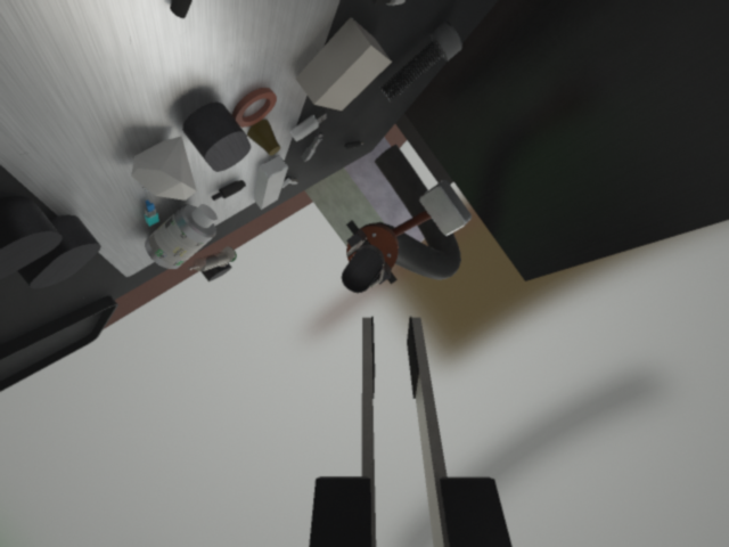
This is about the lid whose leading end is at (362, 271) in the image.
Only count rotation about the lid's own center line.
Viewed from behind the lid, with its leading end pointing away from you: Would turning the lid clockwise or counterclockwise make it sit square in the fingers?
Counterclockwise
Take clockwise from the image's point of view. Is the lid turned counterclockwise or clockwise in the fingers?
Counterclockwise
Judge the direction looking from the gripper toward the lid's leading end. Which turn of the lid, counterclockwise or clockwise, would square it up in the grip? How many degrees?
17° counterclockwise
